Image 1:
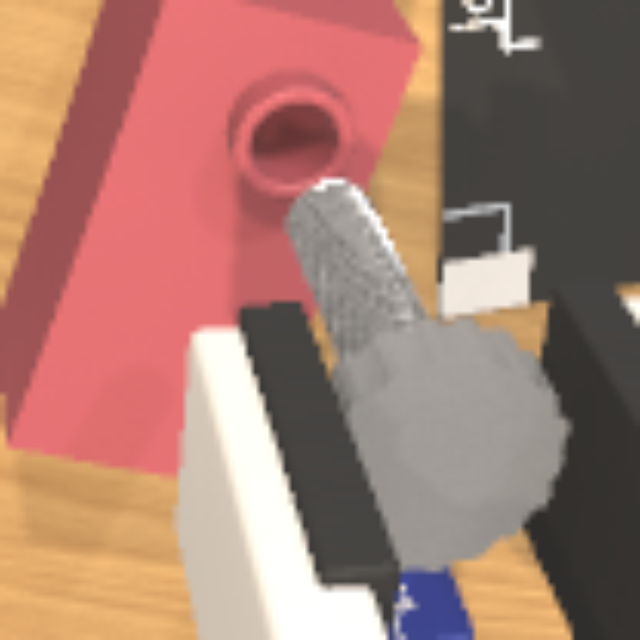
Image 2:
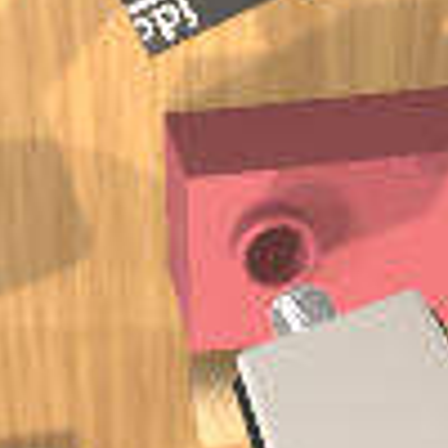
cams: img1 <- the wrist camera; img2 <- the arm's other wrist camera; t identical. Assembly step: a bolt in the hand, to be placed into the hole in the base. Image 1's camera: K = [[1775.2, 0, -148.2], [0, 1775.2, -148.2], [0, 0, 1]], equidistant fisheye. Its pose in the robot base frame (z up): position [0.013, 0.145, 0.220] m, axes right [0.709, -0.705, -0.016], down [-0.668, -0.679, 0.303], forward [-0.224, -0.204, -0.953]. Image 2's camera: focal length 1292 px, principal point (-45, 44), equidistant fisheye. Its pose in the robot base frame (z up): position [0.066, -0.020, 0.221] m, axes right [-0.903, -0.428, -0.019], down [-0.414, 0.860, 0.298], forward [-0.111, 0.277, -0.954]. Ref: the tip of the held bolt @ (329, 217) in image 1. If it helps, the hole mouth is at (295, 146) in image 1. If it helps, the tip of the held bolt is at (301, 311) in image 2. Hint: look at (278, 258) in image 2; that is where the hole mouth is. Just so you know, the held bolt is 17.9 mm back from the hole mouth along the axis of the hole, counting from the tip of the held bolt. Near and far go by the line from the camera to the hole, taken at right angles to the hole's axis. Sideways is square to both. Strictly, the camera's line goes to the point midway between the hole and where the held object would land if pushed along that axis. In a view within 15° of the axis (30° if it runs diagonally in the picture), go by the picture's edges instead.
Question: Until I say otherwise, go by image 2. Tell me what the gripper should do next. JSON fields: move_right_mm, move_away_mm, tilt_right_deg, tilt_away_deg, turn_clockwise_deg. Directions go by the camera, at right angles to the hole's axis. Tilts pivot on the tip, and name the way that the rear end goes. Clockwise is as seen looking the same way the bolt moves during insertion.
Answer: {"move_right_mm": 0.3, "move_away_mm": 0.0, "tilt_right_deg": 0, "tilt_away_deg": 0, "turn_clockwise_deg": 0}
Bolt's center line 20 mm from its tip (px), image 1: (372, 314)
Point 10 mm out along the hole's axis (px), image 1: (313, 186)
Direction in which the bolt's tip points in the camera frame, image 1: [0.02, -0.30, 0.95]
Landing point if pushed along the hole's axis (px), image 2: (276, 258)
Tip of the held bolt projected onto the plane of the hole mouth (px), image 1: (295, 144)

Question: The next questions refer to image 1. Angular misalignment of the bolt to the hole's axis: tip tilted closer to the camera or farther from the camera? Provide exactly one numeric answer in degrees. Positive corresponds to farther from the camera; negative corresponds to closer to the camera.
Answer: 0

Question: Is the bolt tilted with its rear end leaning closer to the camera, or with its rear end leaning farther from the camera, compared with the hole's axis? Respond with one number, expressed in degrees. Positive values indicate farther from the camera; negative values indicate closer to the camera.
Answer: 0
